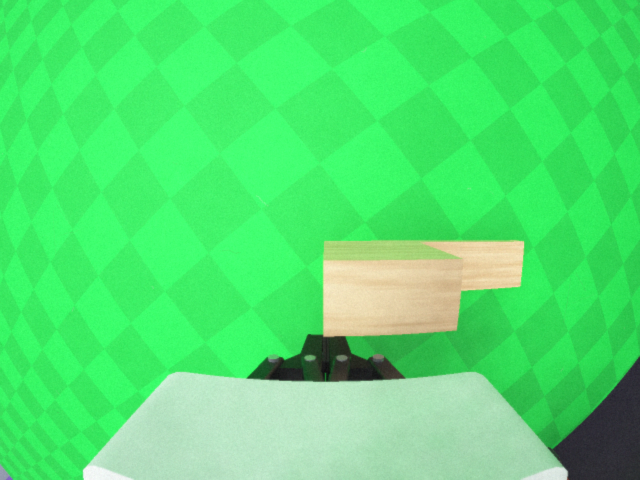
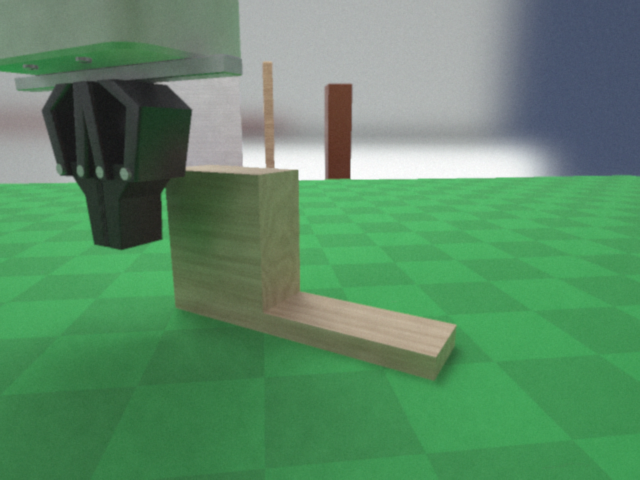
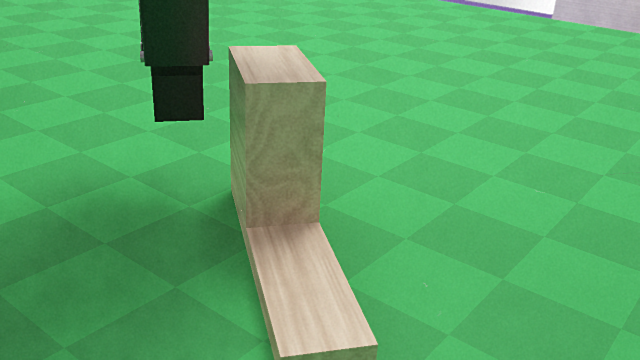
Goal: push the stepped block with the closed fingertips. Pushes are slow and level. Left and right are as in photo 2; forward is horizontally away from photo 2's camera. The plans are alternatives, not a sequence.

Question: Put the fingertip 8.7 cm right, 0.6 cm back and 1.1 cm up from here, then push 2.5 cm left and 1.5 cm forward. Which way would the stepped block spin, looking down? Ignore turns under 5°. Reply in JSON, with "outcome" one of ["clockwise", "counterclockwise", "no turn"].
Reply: {"outcome": "no turn"}

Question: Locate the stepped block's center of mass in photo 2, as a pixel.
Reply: [251, 253]

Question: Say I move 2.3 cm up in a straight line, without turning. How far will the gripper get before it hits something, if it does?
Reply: All the way

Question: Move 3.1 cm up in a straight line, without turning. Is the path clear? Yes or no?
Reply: Yes

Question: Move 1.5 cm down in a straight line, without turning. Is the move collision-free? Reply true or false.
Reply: true
